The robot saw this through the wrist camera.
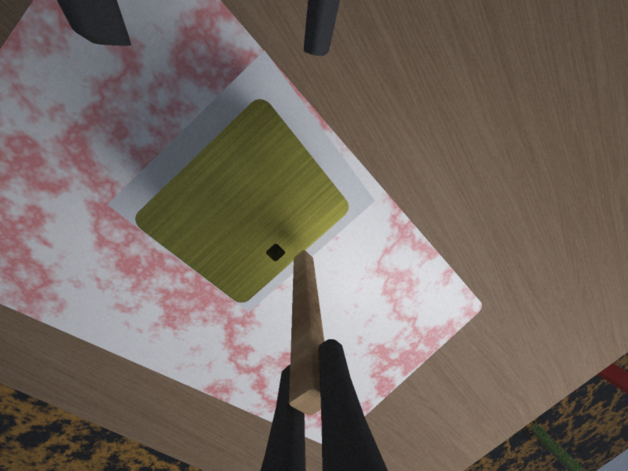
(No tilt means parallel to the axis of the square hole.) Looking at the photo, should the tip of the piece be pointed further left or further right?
It should be pointed further left.
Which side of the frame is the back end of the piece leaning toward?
Left
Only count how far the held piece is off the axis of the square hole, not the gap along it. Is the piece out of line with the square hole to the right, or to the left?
right
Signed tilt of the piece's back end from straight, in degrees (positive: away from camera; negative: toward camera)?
+5°
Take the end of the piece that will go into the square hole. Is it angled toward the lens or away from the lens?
Toward the lens
